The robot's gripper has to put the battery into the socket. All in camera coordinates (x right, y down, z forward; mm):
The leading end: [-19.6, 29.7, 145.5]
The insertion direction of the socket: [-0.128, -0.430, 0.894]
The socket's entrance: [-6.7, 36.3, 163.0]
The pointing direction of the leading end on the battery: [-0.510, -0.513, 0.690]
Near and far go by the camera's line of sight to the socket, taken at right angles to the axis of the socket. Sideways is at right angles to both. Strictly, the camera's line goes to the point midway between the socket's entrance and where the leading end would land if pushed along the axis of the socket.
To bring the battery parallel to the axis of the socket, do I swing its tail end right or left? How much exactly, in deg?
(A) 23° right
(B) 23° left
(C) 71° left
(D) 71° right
B
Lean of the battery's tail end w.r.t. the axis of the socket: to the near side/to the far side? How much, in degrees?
Far side, 11°
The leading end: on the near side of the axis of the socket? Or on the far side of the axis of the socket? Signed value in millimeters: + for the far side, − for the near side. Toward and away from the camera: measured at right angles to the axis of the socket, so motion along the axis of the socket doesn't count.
-14.0
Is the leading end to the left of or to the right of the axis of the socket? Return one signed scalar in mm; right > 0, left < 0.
-13.9
